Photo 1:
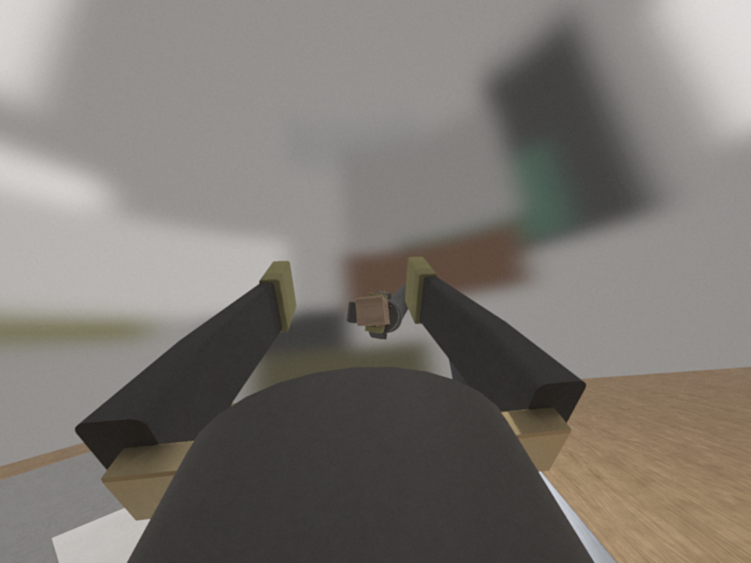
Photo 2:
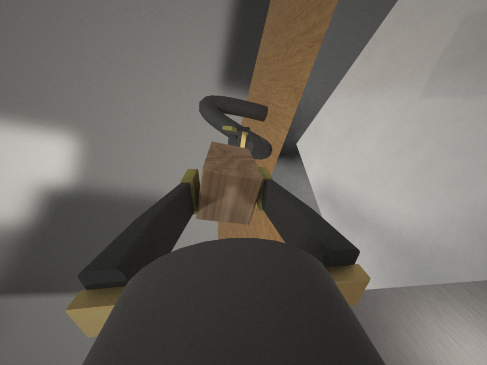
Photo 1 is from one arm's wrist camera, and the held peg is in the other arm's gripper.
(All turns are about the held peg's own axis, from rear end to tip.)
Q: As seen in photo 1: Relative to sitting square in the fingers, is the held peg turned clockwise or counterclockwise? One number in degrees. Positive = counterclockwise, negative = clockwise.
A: 12.5
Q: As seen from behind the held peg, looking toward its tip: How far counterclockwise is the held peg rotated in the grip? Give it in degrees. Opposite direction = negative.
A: -12.5
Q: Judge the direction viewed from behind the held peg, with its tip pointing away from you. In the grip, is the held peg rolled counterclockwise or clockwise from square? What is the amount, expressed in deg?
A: clockwise, 12.5°
